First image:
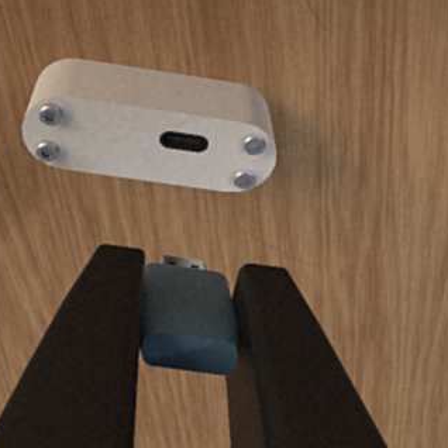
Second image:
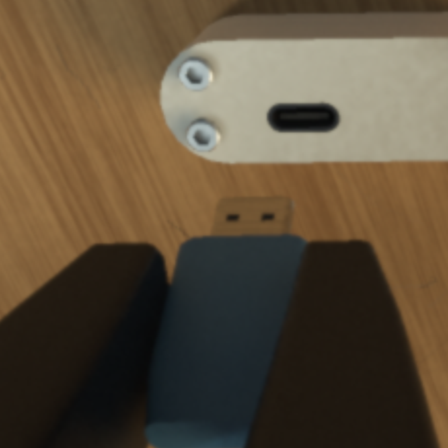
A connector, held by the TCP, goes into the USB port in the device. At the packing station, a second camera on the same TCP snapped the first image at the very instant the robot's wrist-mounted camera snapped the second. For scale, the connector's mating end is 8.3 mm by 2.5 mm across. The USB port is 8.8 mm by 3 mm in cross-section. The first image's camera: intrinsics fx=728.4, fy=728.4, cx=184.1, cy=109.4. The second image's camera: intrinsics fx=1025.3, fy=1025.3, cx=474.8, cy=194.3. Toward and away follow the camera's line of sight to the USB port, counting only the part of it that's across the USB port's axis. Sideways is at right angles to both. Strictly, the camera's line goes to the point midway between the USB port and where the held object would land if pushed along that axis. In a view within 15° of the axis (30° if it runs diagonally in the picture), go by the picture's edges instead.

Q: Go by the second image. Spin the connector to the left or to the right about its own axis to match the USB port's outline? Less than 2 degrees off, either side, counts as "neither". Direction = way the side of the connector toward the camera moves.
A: neither
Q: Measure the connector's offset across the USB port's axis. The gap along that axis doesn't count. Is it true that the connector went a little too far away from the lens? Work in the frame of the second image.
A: No
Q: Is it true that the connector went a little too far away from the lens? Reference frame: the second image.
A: No
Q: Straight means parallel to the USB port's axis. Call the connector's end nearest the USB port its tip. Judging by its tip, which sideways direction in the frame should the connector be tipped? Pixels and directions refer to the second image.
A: Right
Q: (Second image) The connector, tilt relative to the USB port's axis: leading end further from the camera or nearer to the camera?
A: nearer
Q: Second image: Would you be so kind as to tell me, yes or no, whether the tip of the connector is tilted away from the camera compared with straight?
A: No
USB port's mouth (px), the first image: (184, 141)
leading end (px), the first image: (181, 264)
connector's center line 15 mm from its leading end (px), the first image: (185, 304)
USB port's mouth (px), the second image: (303, 117)
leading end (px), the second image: (256, 203)
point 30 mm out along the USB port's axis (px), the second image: (262, 202)
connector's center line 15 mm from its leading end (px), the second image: (236, 312)
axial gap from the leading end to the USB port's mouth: 33.5 mm
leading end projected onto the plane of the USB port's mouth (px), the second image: (302, 108)
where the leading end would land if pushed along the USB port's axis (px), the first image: (182, 147)
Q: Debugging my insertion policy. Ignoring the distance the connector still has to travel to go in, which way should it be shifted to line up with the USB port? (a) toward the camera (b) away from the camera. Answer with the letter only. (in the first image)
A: a
